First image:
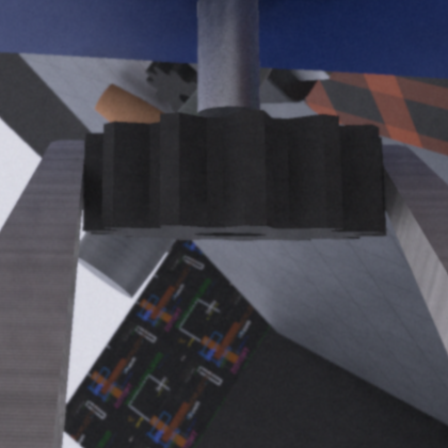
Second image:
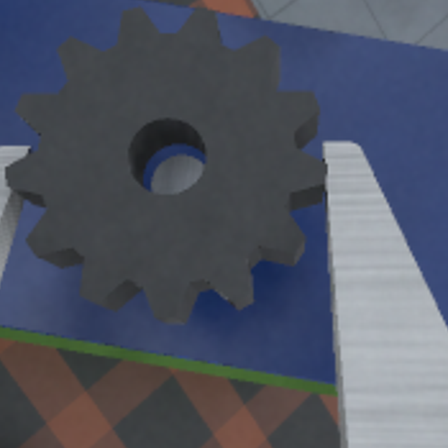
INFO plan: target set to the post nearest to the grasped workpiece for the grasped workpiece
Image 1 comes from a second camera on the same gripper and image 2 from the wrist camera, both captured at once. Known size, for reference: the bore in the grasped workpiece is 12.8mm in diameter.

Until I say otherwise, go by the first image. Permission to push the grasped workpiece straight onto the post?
Yes. It's lined up and straight, so guide it straight on.
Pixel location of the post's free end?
x=229, y=112
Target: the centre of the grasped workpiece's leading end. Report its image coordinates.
x=229, y=139
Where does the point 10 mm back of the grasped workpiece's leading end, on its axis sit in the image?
x=229, y=194
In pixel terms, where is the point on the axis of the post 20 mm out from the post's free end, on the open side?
x=230, y=223
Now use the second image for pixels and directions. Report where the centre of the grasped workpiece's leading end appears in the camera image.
x=178, y=178
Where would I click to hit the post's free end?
x=181, y=184
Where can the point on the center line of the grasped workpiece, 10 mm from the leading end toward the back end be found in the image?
x=172, y=166
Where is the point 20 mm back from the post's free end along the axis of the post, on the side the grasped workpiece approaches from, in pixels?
x=168, y=159
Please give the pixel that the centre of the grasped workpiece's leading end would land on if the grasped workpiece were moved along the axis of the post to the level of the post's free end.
x=181, y=184
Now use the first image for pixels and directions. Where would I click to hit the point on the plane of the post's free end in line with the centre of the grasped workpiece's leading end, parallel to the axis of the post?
x=228, y=112
